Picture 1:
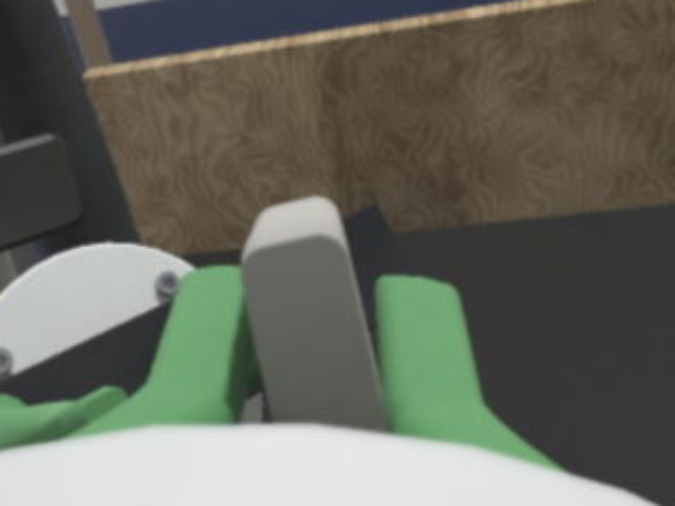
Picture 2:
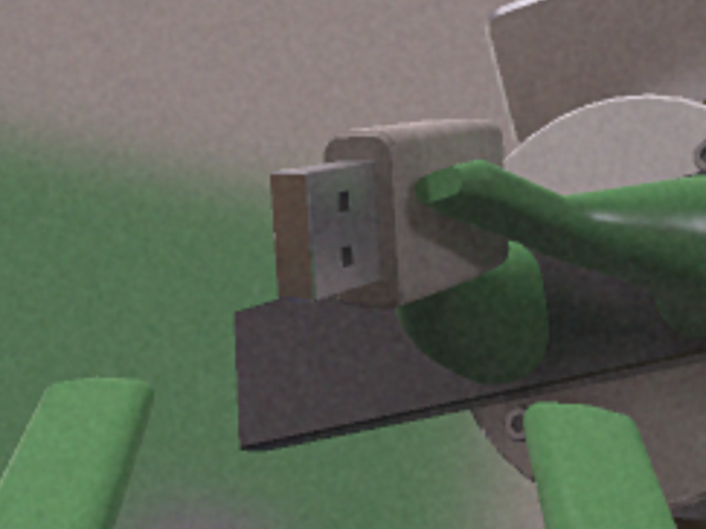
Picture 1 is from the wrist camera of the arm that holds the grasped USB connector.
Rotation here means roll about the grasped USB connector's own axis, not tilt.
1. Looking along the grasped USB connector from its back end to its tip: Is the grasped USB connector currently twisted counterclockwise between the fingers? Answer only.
yes
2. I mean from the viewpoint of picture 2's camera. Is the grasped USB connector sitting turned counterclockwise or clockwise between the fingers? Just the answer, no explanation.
clockwise
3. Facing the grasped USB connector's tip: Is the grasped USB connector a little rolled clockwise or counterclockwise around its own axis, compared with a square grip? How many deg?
clockwise, 16 deg
